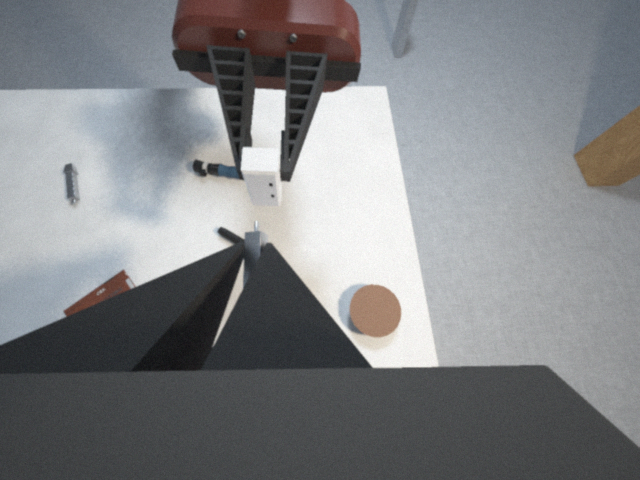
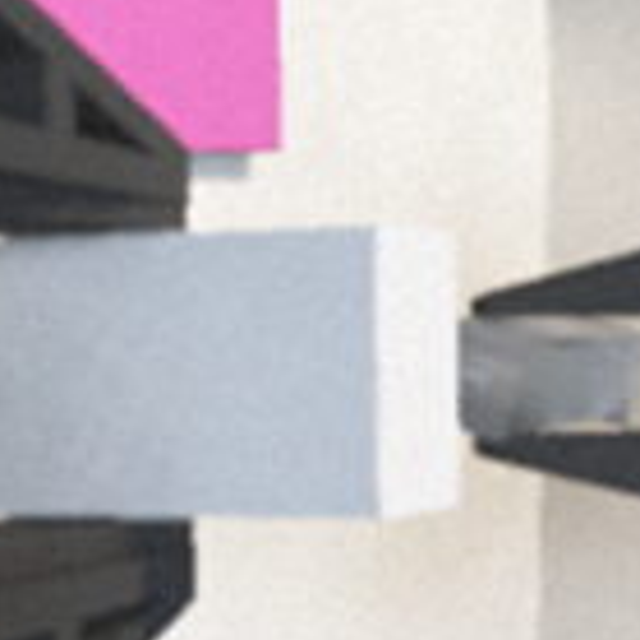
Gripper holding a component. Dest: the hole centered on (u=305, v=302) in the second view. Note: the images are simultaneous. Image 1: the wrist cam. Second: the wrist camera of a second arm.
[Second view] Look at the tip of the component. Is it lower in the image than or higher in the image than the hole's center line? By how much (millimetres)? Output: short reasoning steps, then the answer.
Tip at [444, 380], hole at [305, 302]
Gap along the axis ≈ 24.7 mm
Pushed straight in, it lands at [329, 386]
Its miss has a component of 84.3 px down in the image
Scale that way ≈ 12.89 px/mm
Offset = 84.3 / 12.89 = 6.5 mm
Answer: Lower, 6.5 mm
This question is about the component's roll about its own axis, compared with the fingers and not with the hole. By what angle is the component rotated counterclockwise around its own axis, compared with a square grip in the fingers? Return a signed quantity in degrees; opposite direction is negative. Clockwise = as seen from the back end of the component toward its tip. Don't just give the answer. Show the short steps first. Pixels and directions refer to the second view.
Across its tip, its midline runs from [442, 390] to [447, 370]
Square in the fingers, that would run from [445, 391] to [444, 369]
So it's rolled about 18° counterclockwise
Answer: 18
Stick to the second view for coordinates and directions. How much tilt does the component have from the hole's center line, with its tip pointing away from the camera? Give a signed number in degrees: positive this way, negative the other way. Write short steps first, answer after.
Tip at [444, 380]
50 mm back along its center line: [584, 365]
If it were straight, that would be at [601, 371]
The difference has a component of 16.9 px farther from the camera
At about 8.24 px/mm, that's 16.9 / 8.24 = 2.1 mm
Its back end leans asin(2.1 / 50) = 2° that way, so its tip points closer to the camera
Answer: -2
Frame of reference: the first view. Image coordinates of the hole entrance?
[270, 184]
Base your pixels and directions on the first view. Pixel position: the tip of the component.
[257, 222]
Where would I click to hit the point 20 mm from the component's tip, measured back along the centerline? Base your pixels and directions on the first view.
[255, 257]
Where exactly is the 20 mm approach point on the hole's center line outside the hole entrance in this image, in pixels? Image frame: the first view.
[269, 216]
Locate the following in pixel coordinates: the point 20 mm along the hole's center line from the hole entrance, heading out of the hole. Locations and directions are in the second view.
[403, 307]
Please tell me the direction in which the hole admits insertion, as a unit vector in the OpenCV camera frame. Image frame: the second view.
[-0.35, 0.01, -0.94]
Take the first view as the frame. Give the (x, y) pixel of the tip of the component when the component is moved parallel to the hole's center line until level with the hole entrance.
[259, 182]
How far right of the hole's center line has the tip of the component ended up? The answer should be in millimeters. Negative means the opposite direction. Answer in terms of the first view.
-6.8
